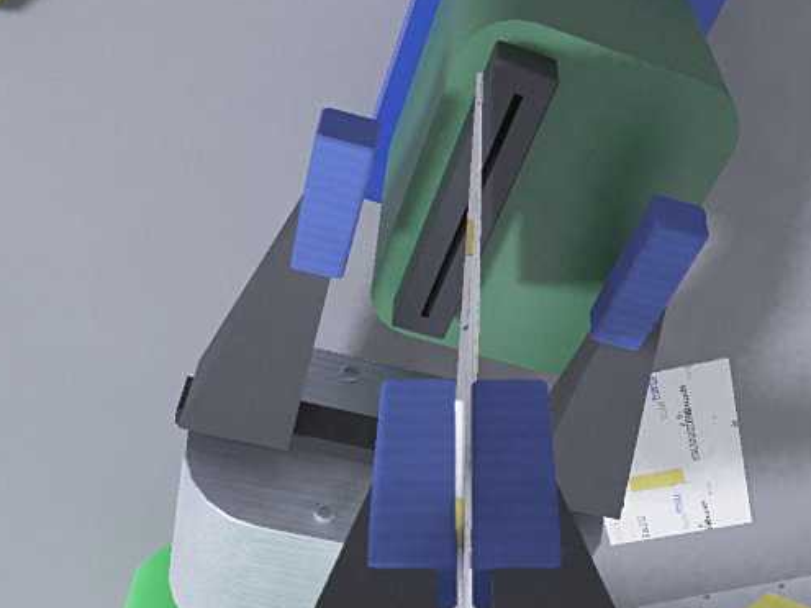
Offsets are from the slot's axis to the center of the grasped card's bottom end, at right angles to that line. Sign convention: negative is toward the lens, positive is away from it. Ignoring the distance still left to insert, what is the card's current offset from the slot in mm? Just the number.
-4.7

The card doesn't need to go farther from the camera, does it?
Yes, it does.

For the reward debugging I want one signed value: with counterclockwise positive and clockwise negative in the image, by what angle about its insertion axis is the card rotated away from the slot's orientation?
20°

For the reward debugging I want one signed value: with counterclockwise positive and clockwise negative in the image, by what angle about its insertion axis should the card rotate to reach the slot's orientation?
-20°

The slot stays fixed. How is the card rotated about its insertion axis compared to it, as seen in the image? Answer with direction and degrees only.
counterclockwise 20 degrees

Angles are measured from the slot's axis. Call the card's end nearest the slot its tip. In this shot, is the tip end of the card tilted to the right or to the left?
It's tilted to the right.

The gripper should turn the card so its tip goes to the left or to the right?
So the tip goes to the left.

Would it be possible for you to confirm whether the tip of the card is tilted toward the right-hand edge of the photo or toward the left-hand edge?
It is tilted toward the right-hand edge.

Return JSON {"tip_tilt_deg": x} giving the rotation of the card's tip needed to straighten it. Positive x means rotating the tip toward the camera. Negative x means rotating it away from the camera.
{"tip_tilt_deg": 2}

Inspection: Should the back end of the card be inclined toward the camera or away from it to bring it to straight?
The back end should be inclined 2° away from the camera.

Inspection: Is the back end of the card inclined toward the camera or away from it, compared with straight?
The back end is inclined 2° toward the camera.

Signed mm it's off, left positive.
-2.1 mm

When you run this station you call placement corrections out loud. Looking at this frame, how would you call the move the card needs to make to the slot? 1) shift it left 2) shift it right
1

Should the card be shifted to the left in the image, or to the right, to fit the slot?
It should be shifted to the left.
